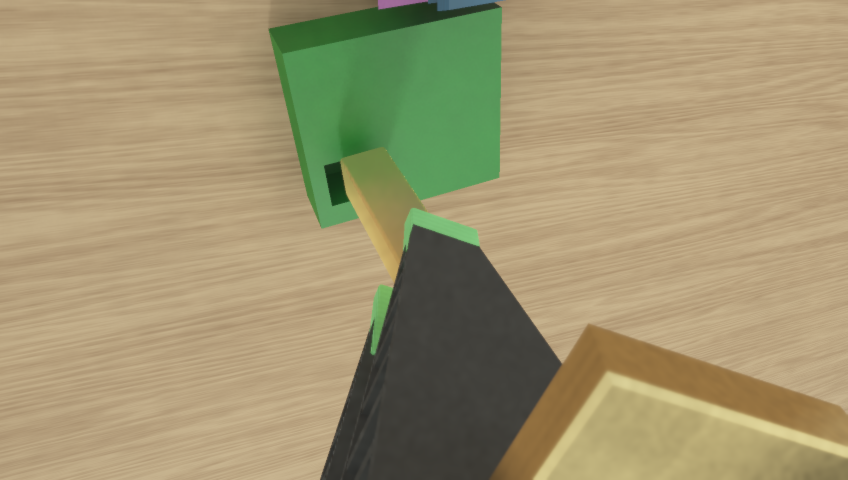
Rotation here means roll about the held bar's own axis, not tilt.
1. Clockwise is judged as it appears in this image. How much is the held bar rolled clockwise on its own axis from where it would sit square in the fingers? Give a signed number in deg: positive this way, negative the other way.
-28
